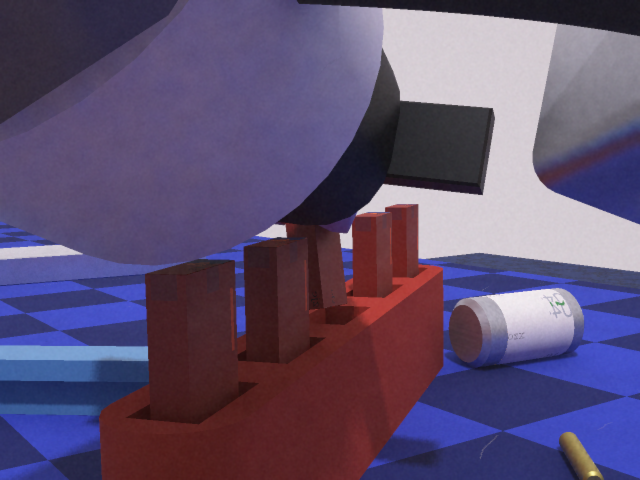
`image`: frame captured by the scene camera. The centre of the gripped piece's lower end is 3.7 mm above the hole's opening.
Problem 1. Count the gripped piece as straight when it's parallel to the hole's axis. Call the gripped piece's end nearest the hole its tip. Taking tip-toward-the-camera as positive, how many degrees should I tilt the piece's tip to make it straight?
-9 degrees
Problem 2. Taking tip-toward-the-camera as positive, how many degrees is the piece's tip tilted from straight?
9 degrees
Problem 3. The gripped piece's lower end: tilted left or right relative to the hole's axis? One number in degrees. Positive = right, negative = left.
5
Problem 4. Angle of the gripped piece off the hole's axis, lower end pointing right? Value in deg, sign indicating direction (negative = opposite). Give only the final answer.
5
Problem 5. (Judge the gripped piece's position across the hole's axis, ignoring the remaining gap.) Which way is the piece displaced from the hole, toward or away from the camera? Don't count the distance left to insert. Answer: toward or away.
toward
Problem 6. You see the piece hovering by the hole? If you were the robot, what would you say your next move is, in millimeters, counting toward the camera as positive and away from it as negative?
-10.4 mm
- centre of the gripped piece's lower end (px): (322, 307)
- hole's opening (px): (334, 314)
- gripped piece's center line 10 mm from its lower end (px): (317, 264)
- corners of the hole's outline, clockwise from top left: (294, 322), (325, 305), (371, 306), (344, 324)
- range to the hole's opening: 21.0 cm
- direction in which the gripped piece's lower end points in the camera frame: [0.11, 0.99, -0.05]
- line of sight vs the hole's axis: 79°
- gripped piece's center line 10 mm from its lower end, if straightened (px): (321, 264)
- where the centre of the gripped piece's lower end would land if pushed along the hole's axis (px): (322, 323)
